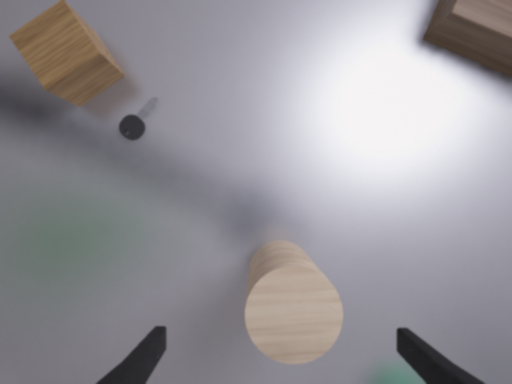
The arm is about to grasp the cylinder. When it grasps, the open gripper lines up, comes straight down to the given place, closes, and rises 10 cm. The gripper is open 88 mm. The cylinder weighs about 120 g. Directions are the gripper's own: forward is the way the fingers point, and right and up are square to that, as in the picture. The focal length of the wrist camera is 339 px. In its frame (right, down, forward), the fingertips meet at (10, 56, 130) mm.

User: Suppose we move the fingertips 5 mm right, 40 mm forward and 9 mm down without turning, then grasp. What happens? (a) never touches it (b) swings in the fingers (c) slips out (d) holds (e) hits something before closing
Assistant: a

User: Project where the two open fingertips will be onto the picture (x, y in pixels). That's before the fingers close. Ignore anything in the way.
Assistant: (196, 323) and (372, 324)

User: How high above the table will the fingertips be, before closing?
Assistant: 106 mm
